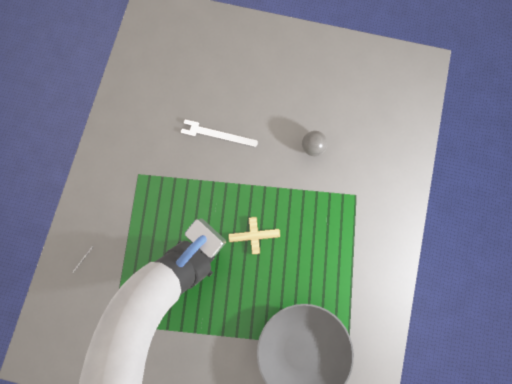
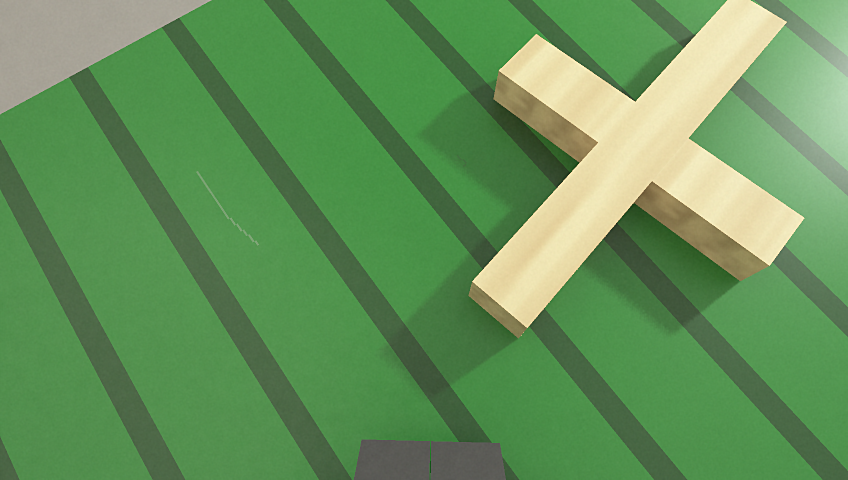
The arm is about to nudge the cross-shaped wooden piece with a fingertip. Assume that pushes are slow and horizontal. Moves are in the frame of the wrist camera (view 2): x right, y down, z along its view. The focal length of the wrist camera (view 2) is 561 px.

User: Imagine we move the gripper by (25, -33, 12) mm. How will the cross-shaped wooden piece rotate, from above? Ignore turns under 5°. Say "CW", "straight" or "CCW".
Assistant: straight

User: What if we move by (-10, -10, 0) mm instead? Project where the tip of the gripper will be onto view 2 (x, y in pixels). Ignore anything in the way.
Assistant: (378, 409)
